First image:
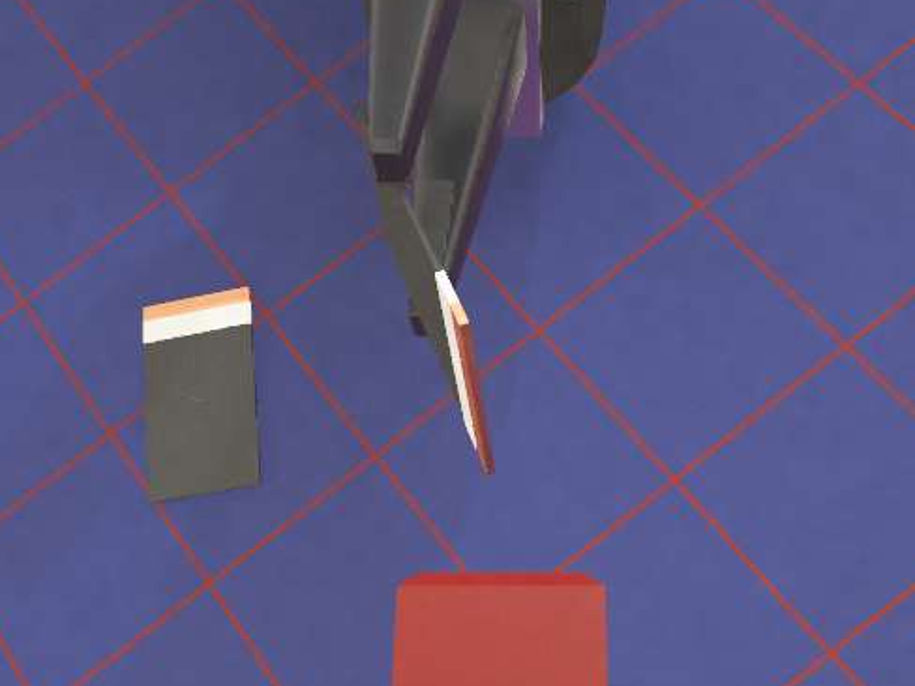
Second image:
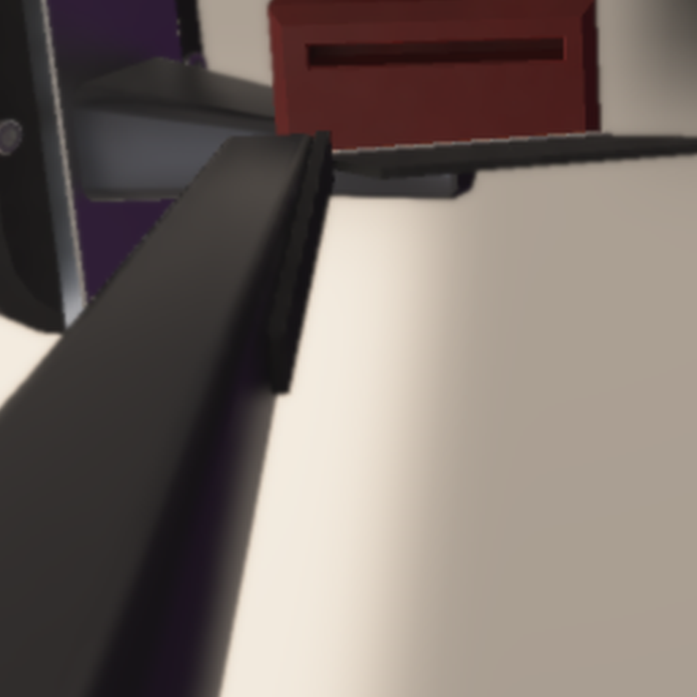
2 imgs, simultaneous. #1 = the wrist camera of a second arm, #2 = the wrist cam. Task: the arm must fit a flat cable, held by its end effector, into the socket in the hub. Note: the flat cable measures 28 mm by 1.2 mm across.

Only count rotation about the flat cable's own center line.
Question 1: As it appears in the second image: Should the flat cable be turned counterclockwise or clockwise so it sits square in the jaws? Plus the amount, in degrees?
clockwise, 2 degrees

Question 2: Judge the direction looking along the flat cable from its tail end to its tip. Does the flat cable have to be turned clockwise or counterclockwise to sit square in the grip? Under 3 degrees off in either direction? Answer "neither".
neither

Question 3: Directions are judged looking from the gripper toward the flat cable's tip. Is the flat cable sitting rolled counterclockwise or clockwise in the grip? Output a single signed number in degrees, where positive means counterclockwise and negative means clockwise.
+2
